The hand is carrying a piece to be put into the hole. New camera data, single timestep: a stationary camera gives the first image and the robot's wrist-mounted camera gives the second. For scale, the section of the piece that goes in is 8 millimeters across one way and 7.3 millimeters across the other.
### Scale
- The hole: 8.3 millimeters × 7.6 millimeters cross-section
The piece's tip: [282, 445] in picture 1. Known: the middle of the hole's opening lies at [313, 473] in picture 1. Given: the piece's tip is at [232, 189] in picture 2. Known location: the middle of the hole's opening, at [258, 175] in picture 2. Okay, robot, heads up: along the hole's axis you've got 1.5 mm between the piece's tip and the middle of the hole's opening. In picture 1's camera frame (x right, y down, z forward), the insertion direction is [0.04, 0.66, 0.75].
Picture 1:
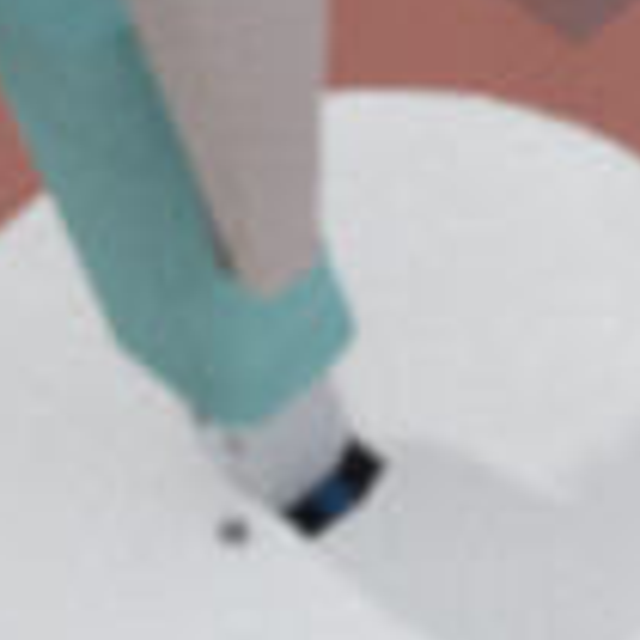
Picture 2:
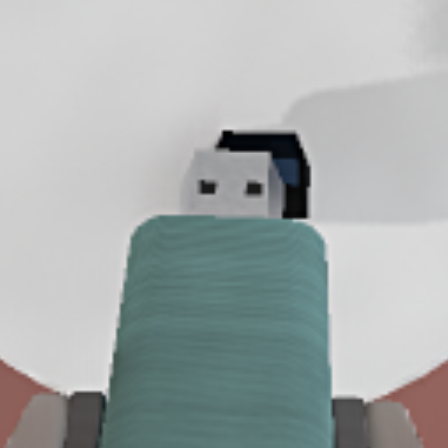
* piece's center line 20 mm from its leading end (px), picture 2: [223, 343]
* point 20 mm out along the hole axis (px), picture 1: [268, 267]
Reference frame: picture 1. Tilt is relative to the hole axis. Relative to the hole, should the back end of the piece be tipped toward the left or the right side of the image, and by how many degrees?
Toward the right side, 6 degrees
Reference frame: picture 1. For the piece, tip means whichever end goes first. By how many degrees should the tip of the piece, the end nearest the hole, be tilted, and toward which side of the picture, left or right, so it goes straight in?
6° to the left
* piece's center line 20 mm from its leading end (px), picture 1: [203, 256]
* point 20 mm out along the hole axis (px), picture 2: [261, 299]
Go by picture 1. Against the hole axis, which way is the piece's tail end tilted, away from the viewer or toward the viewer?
toward
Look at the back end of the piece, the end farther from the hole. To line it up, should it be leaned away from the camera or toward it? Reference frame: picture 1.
Away
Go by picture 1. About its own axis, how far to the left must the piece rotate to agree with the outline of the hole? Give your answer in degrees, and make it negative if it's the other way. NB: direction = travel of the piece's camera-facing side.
0
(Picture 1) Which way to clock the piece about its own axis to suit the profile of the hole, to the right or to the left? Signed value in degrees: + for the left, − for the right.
0
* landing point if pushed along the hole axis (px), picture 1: [286, 461]
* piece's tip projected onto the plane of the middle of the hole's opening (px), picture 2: [232, 180]
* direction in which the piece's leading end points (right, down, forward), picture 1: [0.13, 0.60, 0.79]
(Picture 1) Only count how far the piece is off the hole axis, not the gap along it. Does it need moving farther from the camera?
No.
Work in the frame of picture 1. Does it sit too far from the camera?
Yes.
